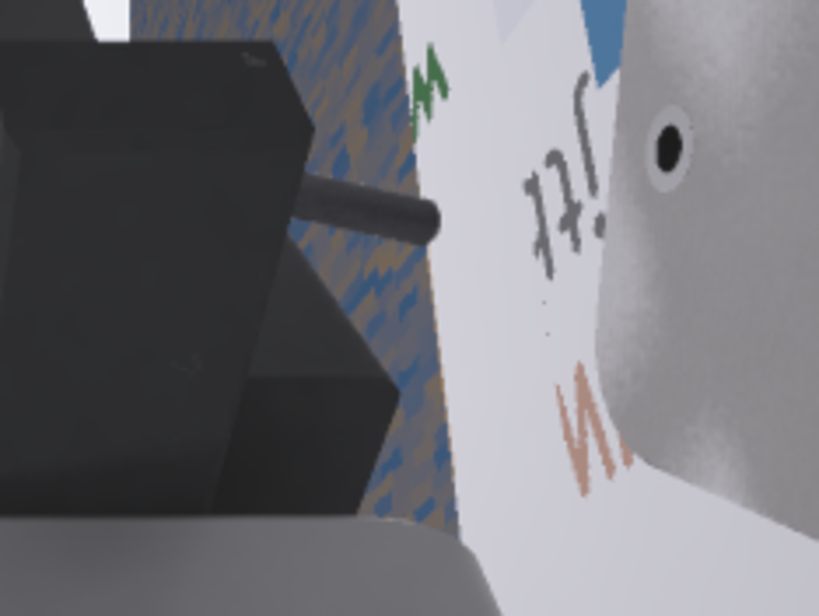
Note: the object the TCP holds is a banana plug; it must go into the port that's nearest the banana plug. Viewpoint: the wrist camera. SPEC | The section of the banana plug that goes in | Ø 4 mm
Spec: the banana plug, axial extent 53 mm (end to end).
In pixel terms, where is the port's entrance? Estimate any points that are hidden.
(669, 148)
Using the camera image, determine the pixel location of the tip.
(432, 224)
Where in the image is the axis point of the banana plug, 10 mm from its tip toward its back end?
(316, 199)
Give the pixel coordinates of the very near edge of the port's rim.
(682, 149)
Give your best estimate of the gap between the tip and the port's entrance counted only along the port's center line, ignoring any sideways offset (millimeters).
21.7
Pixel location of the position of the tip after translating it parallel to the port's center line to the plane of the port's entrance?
(704, 253)
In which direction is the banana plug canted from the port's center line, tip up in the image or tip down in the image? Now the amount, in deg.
6° down
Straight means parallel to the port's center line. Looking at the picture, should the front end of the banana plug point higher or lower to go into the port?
higher
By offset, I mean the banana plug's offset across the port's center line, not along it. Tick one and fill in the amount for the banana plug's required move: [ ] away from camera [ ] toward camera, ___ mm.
Away from camera, 7.0 mm
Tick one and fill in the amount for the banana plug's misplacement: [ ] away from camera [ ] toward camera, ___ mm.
Toward camera, 7.0 mm
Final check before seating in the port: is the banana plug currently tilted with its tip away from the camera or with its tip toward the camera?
It is tilted with its tip 6° away from the camera.
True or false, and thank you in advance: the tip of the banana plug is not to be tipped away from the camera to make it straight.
True
